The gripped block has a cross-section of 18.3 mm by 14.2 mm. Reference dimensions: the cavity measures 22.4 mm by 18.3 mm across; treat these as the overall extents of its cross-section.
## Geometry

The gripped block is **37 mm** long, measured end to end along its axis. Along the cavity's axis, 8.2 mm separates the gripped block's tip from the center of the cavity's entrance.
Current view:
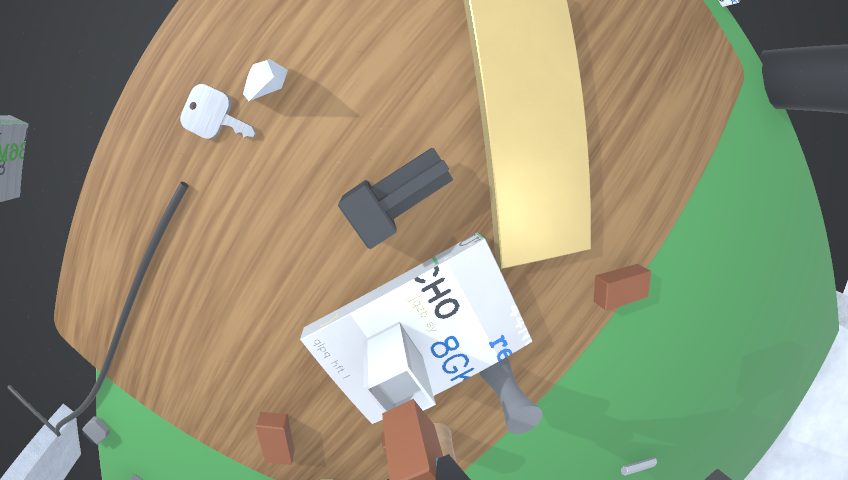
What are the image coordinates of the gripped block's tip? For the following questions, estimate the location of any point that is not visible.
(408, 418)

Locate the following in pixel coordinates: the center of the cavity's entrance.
(400, 397)

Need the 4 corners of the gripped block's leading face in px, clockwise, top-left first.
(384, 412), (412, 399), (431, 423), (405, 435)

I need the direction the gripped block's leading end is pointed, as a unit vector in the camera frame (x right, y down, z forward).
[-0.16, -0.23, 0.96]

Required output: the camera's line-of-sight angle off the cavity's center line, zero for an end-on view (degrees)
41

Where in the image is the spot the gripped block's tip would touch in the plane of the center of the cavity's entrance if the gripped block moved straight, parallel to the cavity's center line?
(406, 405)

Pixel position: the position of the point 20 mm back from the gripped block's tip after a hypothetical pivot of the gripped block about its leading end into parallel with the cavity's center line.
(415, 454)

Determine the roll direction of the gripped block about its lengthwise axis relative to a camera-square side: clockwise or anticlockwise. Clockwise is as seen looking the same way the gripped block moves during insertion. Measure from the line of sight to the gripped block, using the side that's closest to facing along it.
Anticlockwise

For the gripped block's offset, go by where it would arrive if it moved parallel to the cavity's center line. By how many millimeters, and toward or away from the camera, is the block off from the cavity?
5.2 mm away from the camera.

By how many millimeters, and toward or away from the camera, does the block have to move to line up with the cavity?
5.2 mm toward the camera.

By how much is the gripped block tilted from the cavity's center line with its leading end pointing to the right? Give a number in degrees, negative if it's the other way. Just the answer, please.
-1

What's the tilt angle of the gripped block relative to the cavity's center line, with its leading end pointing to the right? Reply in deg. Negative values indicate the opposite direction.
-1

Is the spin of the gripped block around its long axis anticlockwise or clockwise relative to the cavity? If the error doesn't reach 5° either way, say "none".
none

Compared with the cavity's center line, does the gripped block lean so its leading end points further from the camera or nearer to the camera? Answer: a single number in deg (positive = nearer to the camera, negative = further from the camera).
0
